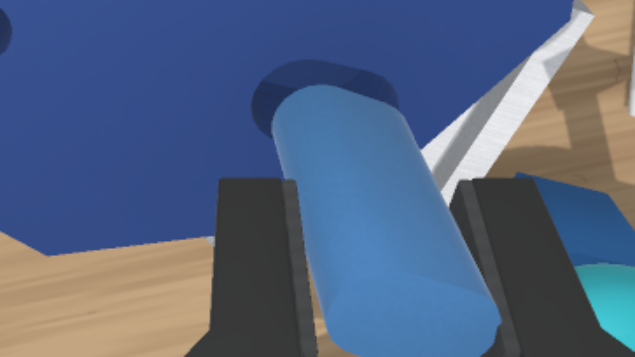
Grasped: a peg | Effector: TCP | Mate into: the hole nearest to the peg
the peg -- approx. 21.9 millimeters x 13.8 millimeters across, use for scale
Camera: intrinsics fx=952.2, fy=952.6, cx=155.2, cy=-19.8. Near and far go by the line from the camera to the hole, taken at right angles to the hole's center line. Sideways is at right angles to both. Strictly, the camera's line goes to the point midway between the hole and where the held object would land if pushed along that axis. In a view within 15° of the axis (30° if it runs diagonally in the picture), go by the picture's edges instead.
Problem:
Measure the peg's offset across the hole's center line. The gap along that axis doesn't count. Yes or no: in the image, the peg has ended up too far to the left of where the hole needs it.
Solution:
No
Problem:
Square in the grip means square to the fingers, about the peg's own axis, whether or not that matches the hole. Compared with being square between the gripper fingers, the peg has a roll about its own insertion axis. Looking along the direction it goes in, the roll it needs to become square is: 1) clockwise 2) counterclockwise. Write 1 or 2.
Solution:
2
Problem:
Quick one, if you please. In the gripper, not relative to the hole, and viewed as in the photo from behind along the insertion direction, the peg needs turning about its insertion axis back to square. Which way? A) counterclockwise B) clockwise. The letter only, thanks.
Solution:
A
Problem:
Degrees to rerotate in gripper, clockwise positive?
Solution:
-23°
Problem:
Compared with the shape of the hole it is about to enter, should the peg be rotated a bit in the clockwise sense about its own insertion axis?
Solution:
No
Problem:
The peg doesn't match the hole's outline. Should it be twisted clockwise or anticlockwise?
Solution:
anticlockwise
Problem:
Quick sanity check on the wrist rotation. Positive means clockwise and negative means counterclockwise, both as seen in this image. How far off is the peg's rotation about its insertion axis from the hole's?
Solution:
5°
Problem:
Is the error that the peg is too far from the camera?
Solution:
No
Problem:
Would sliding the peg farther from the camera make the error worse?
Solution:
No
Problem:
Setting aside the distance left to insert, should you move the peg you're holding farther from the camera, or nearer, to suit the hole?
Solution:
Farther
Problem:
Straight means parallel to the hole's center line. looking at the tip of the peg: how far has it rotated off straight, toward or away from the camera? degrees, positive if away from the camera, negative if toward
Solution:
+2°
